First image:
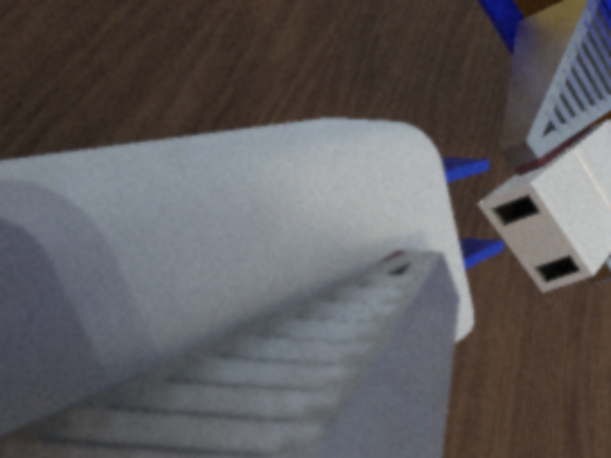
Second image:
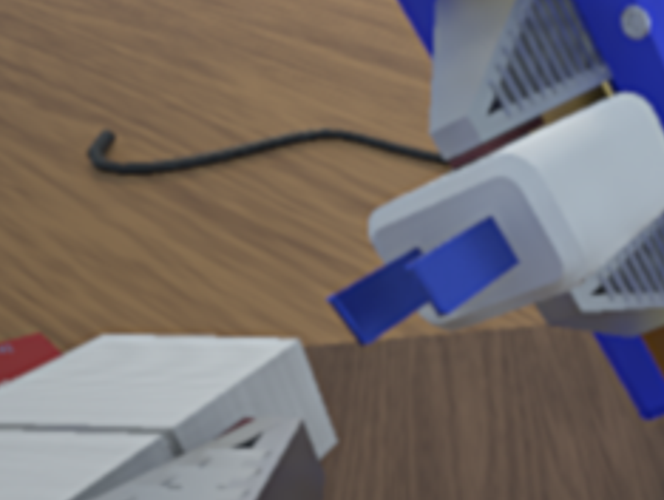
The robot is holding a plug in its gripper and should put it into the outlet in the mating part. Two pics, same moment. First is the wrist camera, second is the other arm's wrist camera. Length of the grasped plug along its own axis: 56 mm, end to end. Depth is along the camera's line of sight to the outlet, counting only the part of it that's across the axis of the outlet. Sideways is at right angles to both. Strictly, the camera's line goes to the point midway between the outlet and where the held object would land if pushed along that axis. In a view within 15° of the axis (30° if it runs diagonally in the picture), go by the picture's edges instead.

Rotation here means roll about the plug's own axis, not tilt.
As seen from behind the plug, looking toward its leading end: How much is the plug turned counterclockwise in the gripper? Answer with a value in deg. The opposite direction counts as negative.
0

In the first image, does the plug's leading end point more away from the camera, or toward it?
Away
